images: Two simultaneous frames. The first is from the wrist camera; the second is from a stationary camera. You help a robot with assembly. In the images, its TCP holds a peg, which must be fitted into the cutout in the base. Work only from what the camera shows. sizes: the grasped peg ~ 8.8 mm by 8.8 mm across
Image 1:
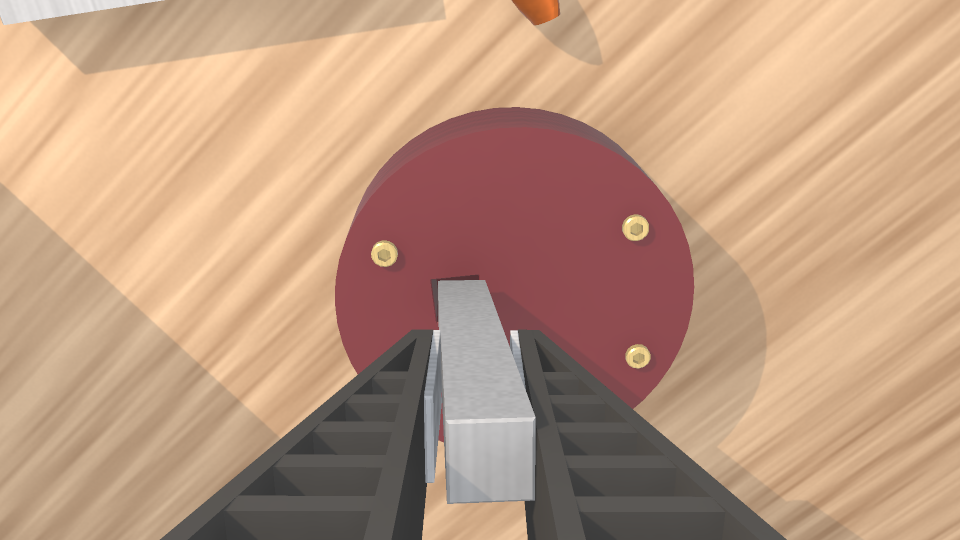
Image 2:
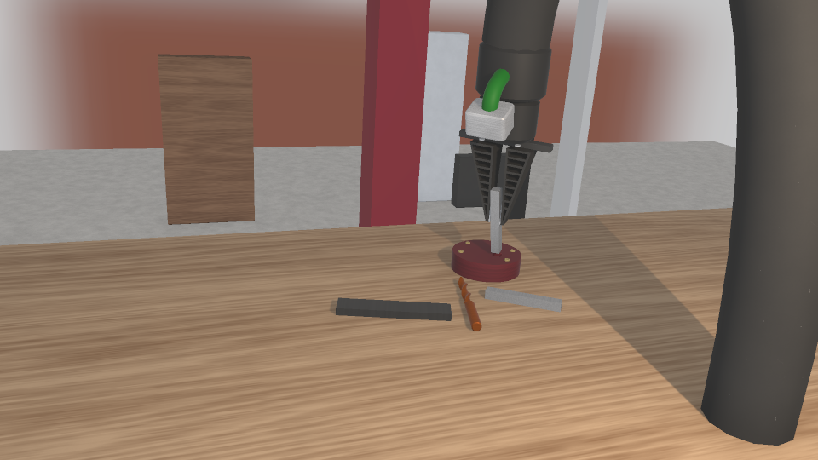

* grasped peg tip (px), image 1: (461, 302)
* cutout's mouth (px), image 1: (457, 299)
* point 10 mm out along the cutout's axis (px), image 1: (457, 322)
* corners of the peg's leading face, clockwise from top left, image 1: (437, 280), (484, 279), (485, 325), (438, 326)
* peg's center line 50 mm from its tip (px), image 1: (478, 395)
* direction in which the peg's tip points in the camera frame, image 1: [-0.07, -0.18, 0.98]
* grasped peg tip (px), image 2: (496, 251)
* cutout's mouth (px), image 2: (496, 254)
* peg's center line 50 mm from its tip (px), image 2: (496, 206)
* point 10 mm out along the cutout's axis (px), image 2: (497, 245)
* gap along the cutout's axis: 4 mm
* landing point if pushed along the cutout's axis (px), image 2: (495, 254)
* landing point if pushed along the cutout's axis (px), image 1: (461, 294)

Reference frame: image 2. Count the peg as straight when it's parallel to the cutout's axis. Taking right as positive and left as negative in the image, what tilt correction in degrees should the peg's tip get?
-5°

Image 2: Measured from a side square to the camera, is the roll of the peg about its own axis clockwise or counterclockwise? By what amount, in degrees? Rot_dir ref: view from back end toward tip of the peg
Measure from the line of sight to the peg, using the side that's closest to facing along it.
Hard to tell from this view: probably between 66° clockwise and 13° clockwise. I'd look again from closer, or from another side.

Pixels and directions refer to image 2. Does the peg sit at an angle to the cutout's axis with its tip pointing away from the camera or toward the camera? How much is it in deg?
away, 11°

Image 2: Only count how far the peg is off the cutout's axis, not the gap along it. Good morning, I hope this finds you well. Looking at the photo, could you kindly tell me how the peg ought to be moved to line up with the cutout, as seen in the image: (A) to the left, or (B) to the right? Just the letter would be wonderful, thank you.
B

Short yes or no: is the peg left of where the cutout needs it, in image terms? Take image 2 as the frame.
Yes

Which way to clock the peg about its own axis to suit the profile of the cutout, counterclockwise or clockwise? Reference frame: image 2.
counterclockwise

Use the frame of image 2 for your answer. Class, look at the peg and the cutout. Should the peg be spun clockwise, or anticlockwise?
anticlockwise

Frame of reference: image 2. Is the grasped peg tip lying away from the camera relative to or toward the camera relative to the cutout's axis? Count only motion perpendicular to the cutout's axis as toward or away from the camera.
toward

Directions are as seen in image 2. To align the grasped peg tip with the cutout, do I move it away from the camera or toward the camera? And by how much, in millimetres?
away, 1 mm
